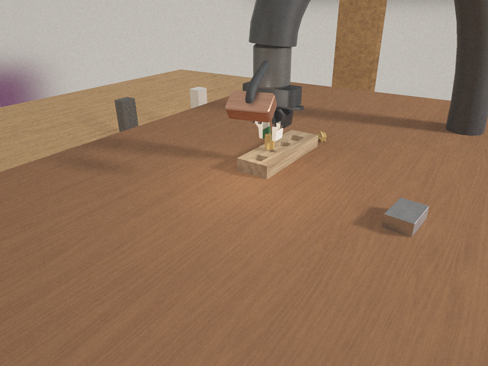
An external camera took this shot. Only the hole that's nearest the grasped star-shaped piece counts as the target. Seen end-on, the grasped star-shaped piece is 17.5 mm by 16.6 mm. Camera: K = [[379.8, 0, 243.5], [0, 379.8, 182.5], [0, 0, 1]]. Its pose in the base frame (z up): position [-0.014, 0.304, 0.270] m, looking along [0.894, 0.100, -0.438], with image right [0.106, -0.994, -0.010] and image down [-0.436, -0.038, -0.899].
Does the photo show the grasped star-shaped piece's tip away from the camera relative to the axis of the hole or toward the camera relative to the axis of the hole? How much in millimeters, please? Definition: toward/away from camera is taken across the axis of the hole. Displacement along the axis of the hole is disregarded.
Unclear from this view: probably between 11 mm toward and 10 mm away. I'd look again from closer, or from another side.

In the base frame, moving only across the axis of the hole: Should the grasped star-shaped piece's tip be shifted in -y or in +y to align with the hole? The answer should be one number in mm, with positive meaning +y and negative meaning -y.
-5

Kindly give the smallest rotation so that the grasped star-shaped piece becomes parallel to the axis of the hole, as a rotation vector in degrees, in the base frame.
[0, 0, 0]

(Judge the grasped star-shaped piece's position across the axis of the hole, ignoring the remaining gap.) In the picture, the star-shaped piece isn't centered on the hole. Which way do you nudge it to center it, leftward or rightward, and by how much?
Rightward, 5 mm

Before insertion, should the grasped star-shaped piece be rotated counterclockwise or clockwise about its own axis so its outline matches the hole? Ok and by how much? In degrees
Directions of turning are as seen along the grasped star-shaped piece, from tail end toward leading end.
Hard to tell from this view: somewhere between 19° clockwise and 29° counterclockwise. I'd look again from closer, or from another side.

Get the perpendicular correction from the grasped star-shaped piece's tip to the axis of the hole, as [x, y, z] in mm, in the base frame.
[-2.0, -4.9, 0.0]

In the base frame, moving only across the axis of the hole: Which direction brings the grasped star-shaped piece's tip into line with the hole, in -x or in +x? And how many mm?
Hard to tell from this view: somewhere between 20 mm -x and 1 mm +x. I'd look again from closer, or from another side.

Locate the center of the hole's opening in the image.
(272, 150)

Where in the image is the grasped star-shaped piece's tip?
(269, 149)

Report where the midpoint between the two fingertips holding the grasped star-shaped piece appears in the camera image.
(270, 137)

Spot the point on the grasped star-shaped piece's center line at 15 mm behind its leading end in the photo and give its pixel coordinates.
(269, 141)

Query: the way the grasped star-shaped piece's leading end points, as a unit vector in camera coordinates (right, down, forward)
[0.00, 0.90, 0.44]

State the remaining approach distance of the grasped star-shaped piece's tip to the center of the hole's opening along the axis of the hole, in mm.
1 mm

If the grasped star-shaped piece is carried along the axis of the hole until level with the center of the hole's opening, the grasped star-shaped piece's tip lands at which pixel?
(269, 150)
